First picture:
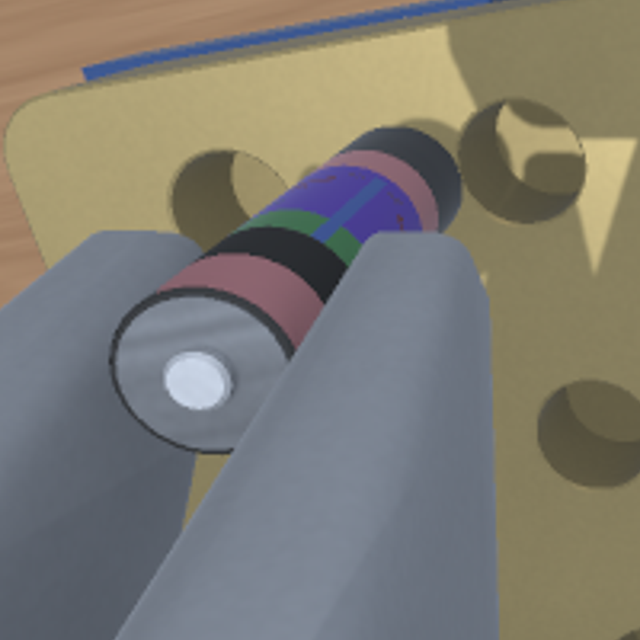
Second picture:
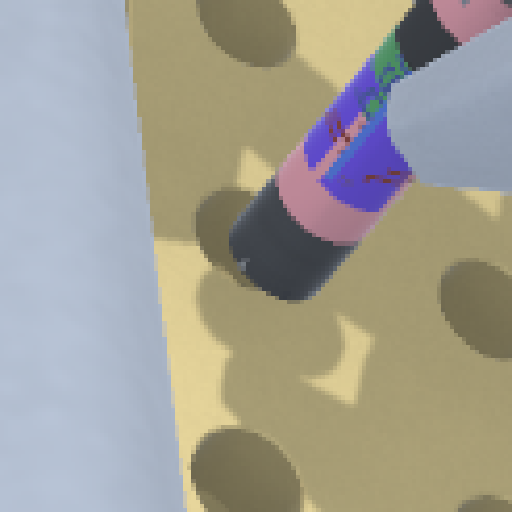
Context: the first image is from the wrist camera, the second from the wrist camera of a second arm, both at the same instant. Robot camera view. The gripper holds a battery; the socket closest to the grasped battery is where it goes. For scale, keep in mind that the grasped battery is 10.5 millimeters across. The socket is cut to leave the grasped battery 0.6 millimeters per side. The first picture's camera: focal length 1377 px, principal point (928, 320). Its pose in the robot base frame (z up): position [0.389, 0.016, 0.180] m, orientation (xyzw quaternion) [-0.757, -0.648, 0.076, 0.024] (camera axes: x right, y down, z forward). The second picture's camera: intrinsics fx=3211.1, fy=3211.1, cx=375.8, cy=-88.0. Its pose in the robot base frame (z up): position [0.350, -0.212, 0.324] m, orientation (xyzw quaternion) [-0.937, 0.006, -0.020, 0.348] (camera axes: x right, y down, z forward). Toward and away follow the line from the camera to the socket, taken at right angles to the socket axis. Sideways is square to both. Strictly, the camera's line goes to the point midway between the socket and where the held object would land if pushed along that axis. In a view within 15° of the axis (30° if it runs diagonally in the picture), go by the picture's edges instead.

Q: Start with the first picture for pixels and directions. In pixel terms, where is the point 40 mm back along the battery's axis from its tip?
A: (230, 349)
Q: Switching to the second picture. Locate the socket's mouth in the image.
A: (248, 237)
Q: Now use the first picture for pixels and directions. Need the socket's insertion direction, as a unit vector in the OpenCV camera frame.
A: [0.01, -0.32, 0.95]
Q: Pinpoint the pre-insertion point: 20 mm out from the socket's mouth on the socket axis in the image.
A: (446, 218)
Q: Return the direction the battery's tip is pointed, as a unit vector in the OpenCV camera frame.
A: [-0.10, -0.34, 0.93]
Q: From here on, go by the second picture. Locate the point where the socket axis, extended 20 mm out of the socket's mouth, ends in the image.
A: (344, 130)
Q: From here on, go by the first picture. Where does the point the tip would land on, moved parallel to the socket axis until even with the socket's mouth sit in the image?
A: (433, 164)
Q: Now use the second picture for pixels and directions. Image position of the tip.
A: (274, 258)
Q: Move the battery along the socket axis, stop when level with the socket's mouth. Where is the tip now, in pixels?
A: (236, 300)
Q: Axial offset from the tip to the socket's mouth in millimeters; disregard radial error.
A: 8.0 mm
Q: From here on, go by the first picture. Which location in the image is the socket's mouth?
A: (520, 163)
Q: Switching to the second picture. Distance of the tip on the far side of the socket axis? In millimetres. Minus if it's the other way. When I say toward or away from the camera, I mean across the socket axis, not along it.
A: -7.3
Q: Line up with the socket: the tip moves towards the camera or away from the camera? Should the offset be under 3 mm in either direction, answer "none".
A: Away
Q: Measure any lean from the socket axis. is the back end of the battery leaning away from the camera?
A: yes
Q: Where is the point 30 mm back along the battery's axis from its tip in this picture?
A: (437, 66)
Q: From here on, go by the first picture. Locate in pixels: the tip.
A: (401, 184)
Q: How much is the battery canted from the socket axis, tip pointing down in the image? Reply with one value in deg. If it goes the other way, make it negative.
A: -1
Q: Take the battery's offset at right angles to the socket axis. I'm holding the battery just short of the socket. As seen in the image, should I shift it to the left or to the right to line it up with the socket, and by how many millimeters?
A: To the right, 8.0 mm
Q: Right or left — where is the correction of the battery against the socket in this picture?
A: Right
